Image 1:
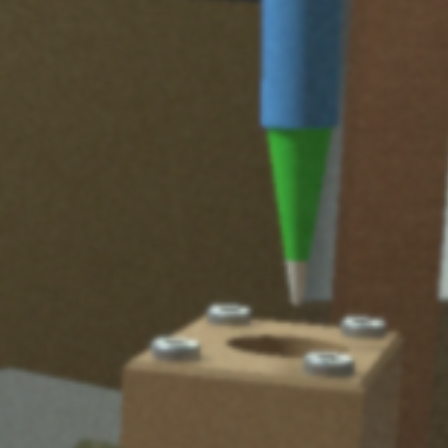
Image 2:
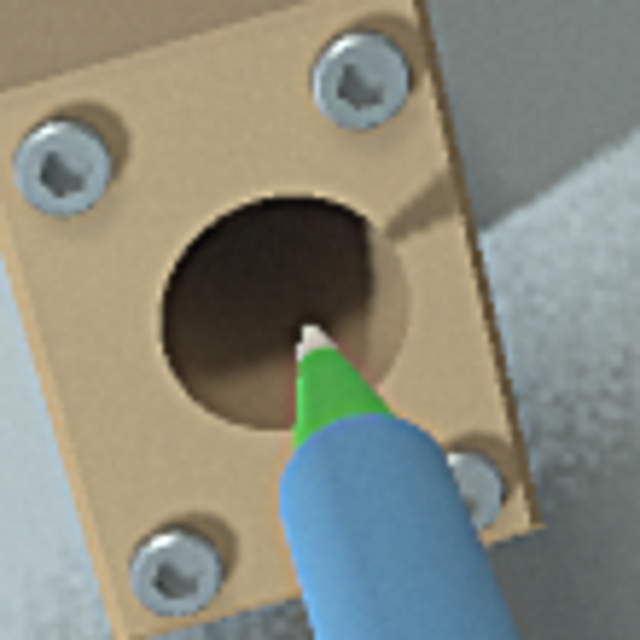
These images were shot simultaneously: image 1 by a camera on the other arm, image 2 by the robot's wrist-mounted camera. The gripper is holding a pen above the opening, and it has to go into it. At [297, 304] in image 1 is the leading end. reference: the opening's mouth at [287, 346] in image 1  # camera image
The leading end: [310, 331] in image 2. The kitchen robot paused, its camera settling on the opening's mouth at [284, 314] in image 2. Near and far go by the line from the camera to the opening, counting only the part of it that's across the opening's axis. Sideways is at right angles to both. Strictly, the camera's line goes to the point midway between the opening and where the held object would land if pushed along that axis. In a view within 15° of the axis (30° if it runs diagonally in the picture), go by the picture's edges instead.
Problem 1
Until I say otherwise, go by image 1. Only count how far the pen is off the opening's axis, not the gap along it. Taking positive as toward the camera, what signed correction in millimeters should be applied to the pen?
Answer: +0.7 mm
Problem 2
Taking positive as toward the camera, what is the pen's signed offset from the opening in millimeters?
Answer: -0.7 mm
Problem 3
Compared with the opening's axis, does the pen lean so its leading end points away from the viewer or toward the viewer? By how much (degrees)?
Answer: Away, 0.7 degrees
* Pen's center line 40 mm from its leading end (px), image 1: [302, 8]
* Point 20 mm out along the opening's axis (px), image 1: [296, 202]
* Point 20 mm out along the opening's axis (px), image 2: [338, 429]
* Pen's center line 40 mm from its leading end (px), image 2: [408, 617]
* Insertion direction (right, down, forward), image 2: [-0.04, -0.42, 0.91]
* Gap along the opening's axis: 5.9 mm
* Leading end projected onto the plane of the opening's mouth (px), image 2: [294, 300]
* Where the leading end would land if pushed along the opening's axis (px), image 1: [294, 345]
